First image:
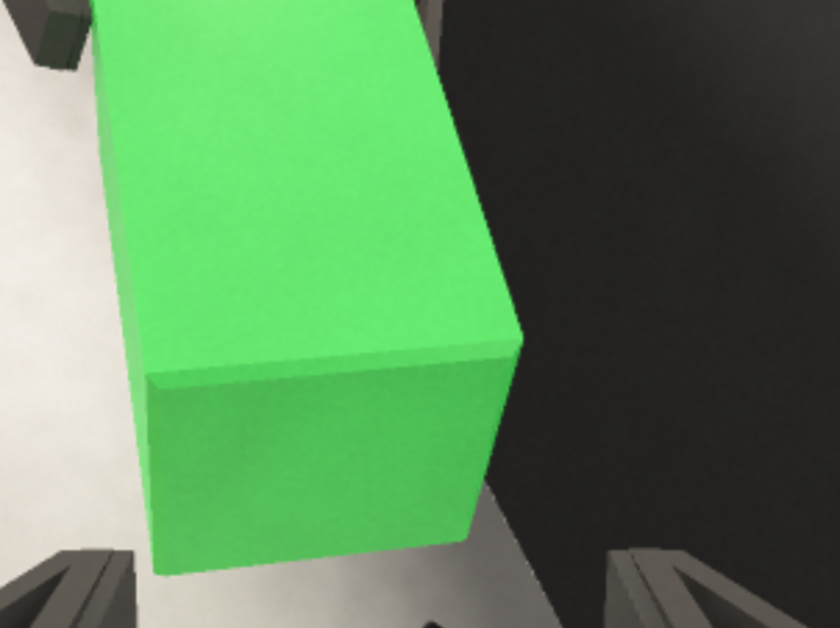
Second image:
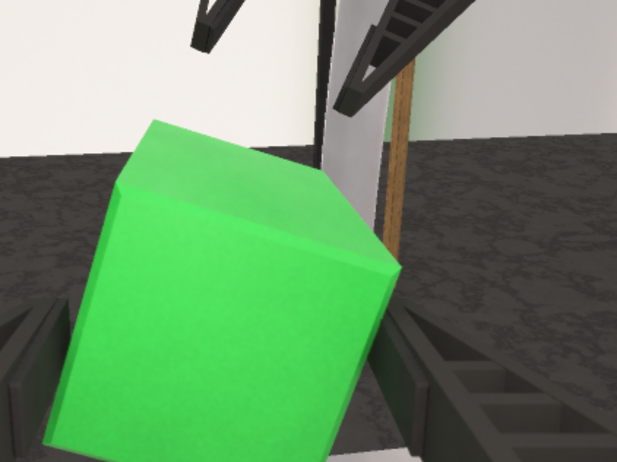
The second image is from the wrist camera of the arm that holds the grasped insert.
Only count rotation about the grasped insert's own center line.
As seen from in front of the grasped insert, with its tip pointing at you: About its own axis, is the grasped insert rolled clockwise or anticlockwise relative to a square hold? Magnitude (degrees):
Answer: anticlockwise, 17°
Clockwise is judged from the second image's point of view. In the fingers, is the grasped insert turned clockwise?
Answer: yes
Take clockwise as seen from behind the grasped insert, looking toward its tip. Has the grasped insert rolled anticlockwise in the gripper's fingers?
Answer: no
